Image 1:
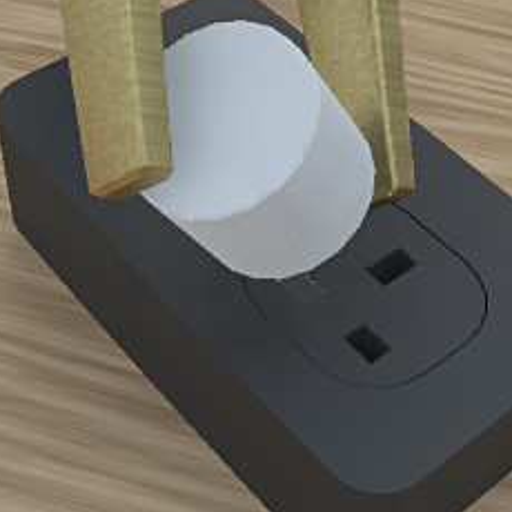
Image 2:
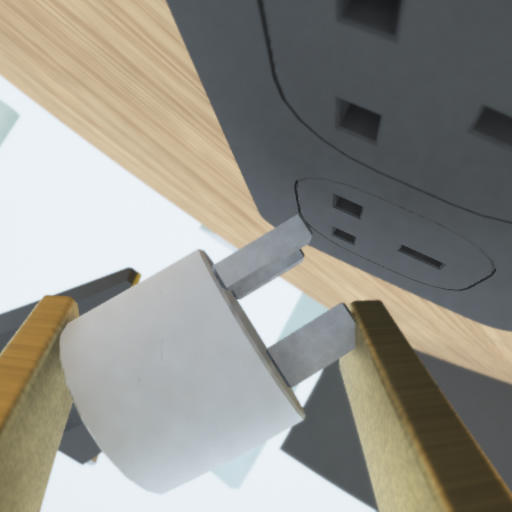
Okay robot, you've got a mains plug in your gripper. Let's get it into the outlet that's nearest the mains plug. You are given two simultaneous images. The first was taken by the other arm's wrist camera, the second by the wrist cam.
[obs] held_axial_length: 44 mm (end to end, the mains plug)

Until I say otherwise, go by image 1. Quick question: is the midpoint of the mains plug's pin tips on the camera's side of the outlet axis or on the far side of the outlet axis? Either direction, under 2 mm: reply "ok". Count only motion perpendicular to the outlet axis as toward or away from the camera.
far side
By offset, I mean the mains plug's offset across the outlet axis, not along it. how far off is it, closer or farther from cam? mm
farther, 2.8 mm
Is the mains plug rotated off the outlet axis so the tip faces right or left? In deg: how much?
right, 22°
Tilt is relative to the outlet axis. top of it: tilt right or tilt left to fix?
right
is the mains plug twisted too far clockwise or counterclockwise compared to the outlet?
clockwise
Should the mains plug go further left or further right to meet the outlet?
right
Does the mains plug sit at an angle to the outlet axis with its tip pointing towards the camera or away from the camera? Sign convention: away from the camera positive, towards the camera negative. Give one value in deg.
22
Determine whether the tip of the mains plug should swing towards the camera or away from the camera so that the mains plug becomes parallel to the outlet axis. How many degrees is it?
towards, 22°
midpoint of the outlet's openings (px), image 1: [364, 284]
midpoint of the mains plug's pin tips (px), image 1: [311, 218]
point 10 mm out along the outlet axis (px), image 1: [370, 251]
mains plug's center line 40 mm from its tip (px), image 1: [224, 125]
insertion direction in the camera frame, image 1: [-0.05, 0.70, 0.71]
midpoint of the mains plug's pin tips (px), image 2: [331, 284]
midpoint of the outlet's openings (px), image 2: [387, 242]
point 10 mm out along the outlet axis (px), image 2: [367, 287]
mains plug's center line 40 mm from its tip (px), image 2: [136, 398]
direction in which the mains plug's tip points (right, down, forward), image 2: [0.85, -0.50, 0.15]
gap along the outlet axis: 14.0 mm
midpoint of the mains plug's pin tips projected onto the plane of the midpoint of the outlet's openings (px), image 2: [365, 215]
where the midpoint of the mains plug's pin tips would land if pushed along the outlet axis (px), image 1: [307, 265]
